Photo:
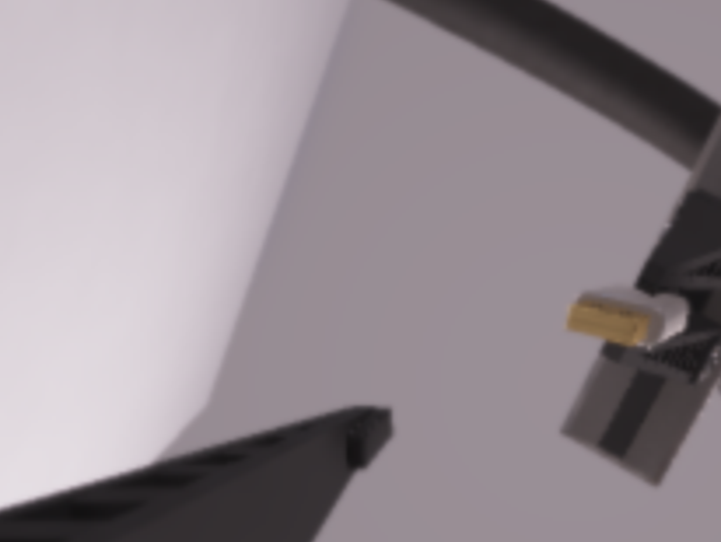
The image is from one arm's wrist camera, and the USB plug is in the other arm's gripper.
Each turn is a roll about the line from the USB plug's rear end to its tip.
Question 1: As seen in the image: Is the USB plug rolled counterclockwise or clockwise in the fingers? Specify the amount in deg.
15.0 degrees counterclockwise

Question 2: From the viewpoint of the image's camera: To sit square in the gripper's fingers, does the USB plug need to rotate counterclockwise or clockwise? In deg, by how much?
15.0 degrees clockwise

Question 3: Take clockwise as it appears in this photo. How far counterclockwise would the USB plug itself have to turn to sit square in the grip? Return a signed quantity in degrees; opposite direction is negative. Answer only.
-15.0

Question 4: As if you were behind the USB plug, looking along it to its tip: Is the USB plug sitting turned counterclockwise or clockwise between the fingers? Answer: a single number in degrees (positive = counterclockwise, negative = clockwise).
-15.0
